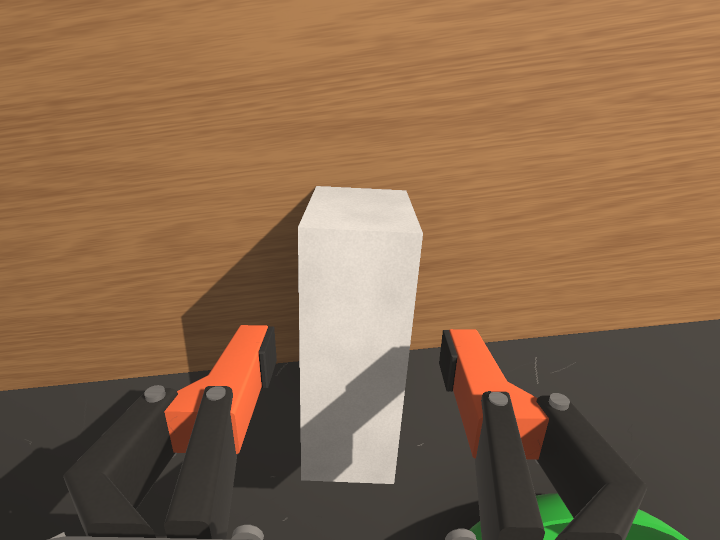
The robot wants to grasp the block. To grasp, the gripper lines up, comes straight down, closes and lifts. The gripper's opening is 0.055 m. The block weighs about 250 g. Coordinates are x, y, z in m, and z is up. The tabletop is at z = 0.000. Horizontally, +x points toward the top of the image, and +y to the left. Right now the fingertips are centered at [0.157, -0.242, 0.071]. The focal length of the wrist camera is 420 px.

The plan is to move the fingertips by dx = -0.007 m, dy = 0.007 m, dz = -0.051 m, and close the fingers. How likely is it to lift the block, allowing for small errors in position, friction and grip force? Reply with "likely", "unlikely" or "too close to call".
too close to call
